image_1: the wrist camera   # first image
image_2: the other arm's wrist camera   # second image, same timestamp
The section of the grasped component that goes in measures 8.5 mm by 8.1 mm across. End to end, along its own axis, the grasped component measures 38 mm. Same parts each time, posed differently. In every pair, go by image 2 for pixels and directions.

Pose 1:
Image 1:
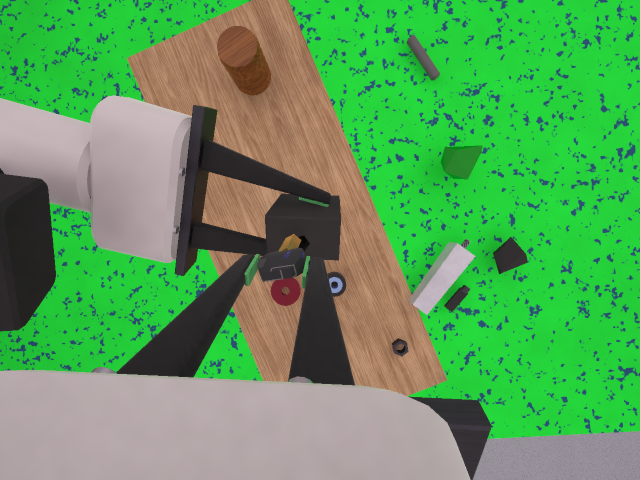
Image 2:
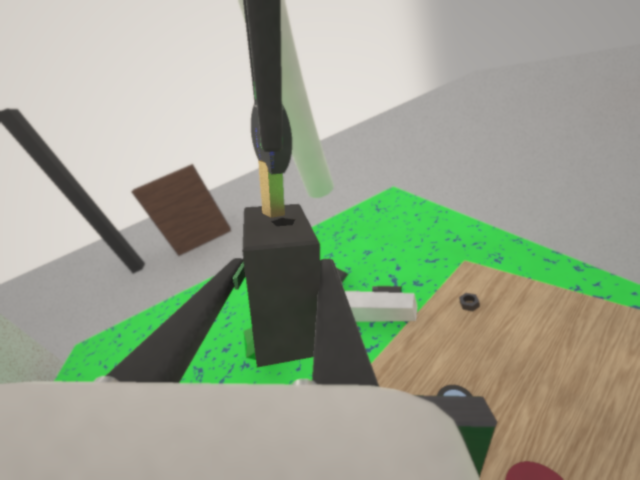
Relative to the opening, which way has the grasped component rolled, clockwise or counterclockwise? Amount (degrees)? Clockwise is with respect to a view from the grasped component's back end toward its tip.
13.4 degrees counterclockwise
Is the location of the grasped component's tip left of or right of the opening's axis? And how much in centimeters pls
0.31 cm left
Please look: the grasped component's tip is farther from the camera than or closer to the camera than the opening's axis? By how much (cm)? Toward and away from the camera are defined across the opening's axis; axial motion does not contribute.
0.38 cm closer
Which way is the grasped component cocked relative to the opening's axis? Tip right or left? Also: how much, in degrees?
0.2 degrees left

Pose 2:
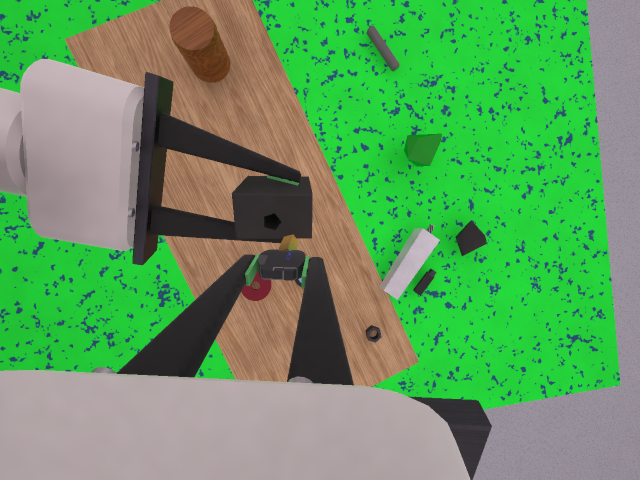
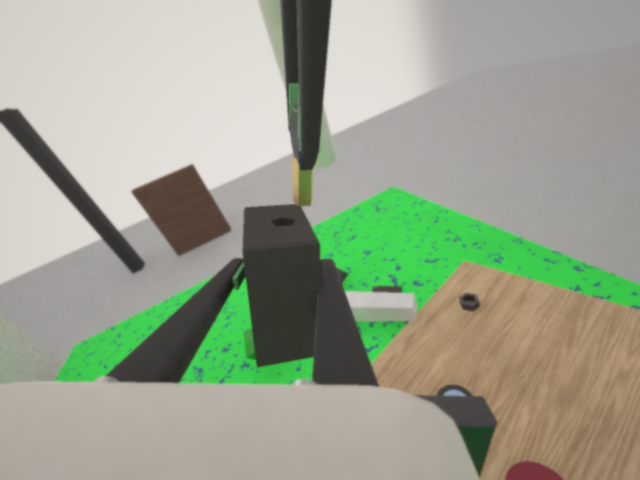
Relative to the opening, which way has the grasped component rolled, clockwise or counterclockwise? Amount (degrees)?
0.1 degrees counterclockwise
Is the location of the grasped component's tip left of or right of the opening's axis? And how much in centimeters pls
0.83 cm right
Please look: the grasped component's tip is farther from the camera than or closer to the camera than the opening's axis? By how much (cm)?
1.12 cm farther
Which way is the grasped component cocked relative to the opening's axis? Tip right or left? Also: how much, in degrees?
0.9 degrees left

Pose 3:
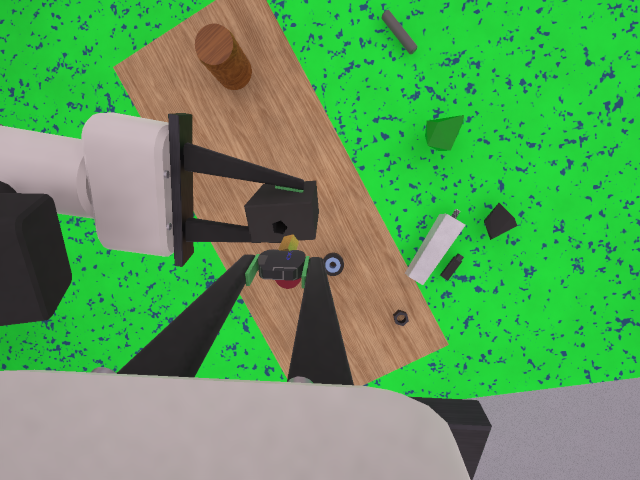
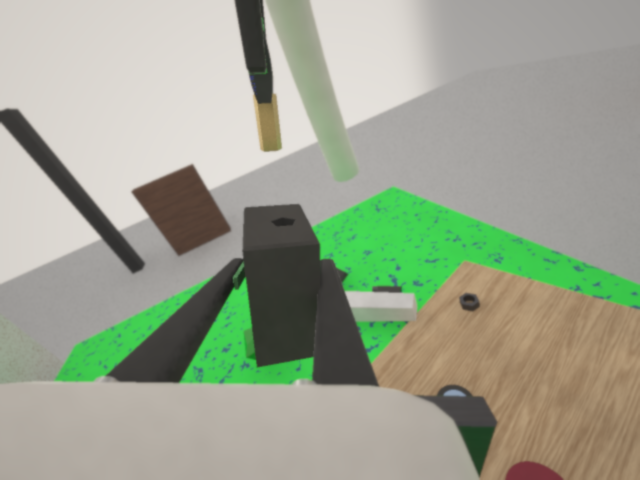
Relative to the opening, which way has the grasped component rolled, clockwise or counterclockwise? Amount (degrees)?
5.8 degrees clockwise
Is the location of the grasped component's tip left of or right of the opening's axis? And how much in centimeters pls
0.31 cm left
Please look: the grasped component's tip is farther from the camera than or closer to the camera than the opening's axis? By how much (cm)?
1.07 cm farther
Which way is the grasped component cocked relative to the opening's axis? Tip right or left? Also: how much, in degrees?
3.5 degrees right
